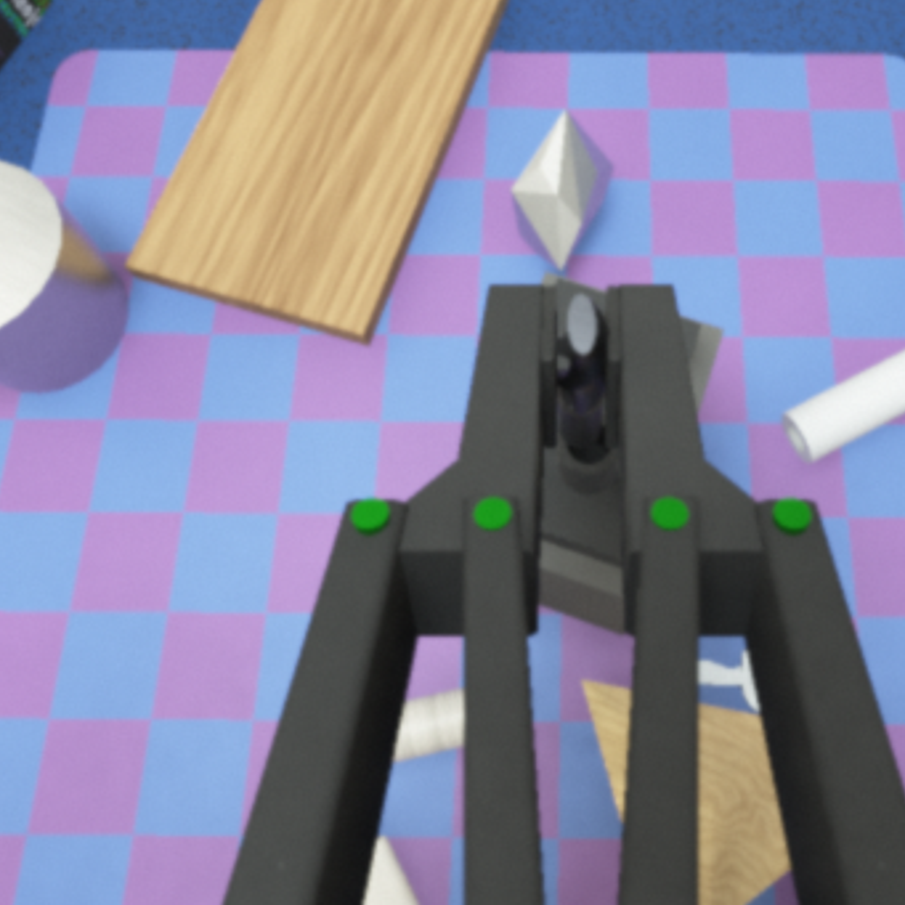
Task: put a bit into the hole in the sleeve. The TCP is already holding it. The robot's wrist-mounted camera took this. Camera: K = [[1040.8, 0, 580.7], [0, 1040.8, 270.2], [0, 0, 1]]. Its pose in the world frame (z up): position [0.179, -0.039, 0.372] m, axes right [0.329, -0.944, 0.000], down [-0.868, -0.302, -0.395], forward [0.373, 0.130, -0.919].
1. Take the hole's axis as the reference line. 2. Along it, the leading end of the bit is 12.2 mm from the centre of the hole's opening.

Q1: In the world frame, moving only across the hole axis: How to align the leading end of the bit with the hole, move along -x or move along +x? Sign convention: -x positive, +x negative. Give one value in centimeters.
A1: -0.07

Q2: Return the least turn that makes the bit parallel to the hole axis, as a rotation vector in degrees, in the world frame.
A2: [-2, 4, 0]

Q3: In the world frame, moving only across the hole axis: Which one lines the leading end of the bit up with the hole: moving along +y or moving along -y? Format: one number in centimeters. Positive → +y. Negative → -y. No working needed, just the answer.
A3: -0.19

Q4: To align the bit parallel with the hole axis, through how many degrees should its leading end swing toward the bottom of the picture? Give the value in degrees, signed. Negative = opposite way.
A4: 4

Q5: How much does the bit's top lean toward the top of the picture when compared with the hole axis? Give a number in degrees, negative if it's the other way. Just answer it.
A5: -4

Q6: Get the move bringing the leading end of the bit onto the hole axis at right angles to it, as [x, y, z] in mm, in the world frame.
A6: [0.7, -1.9, 0.0]
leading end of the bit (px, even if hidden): [579, 428]
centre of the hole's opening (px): [589, 441]
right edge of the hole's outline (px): [611, 441]
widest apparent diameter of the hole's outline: 46 px
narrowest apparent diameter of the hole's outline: 45 px
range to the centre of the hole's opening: 23.4 cm
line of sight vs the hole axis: 14 degrees
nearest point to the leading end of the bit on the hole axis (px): [589, 427]
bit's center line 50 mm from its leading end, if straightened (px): [579, 351]
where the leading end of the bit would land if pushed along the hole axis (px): [580, 442]
